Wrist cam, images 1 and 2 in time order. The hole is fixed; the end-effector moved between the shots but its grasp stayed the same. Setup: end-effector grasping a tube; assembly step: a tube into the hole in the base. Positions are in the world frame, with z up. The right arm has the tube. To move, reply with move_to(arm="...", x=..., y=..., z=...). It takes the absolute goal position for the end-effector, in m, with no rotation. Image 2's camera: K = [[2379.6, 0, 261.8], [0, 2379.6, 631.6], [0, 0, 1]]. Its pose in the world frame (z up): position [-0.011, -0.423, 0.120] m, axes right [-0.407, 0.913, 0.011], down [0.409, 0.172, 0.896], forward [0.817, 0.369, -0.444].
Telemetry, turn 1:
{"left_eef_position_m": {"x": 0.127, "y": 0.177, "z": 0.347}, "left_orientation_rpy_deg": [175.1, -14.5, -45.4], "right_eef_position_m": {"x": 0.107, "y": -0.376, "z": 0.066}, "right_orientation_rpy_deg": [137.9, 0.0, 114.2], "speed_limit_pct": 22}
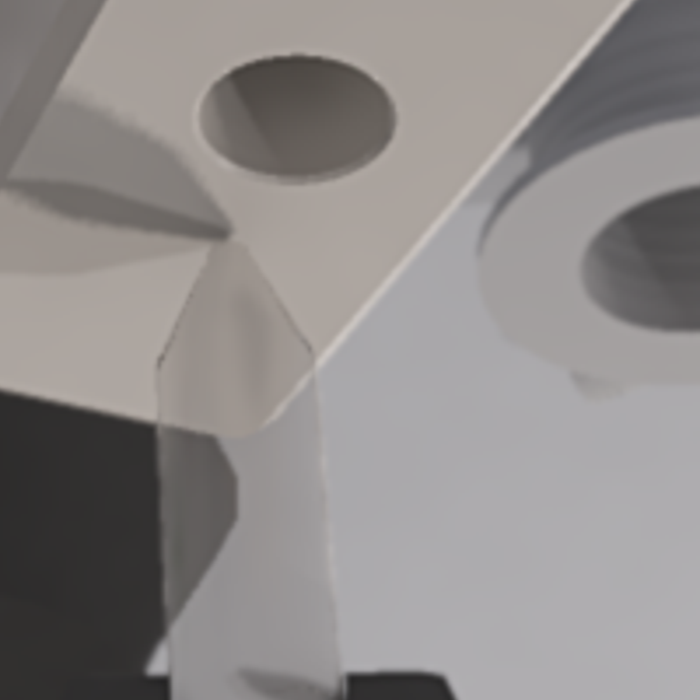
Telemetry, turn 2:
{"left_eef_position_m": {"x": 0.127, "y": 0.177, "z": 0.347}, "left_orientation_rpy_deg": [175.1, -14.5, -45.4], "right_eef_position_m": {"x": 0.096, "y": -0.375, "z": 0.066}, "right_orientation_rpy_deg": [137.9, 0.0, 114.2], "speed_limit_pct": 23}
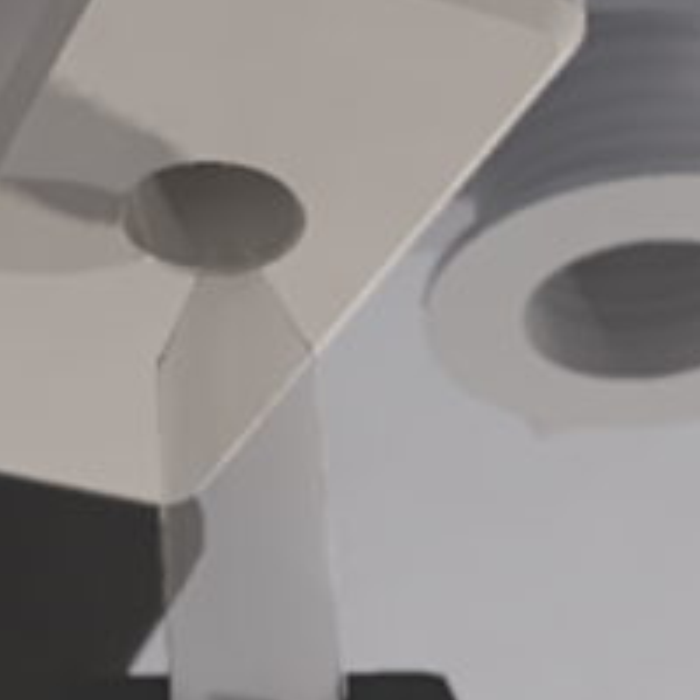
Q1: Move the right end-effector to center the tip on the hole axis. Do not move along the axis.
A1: move_to(arm="right", x=0.095, y=-0.377, z=0.066)
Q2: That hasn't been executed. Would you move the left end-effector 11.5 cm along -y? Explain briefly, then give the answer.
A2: Now at {"x": 0.127, "y": 0.177, "z": 0.347}
Move by {"x": 0.000, "y": -0.115, "z": 0.000}
x: 0.127 + 0.000 = 0.127
y: 0.177 - 0.115 = 0.062
z: 0.347 + 0.000 = 0.347
Answer: move_to(arm="left", x=0.127, y=0.062, z=0.347)
